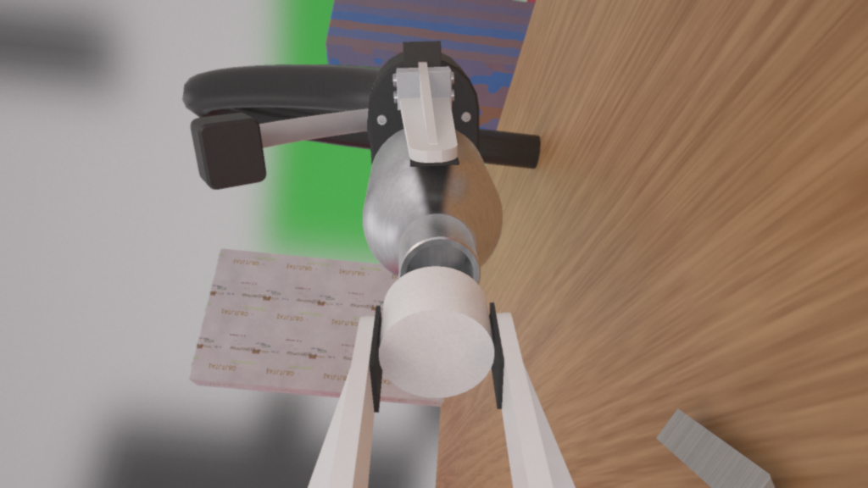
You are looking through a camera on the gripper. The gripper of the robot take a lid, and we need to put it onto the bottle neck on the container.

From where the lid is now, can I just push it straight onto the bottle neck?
Not yet. Tilt the lid's back end 2 degrees to the right and 7 degrees toward the viewer, pivoting on its leading end. Move the lid 2.3 mm to the right and 4.8 mm toward the viewer. Then guide it straight on.
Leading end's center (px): (435, 309)
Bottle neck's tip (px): (439, 275)
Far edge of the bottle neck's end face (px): (443, 309)
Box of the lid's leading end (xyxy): [383, 266, 486, 349]
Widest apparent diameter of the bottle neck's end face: 79 px
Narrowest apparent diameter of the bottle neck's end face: 71 px
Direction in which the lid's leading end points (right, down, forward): [-0.01, -0.51, 0.86]
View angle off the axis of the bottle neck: 26 degrees
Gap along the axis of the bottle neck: 10.9 mm
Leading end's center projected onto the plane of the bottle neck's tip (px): (433, 291)
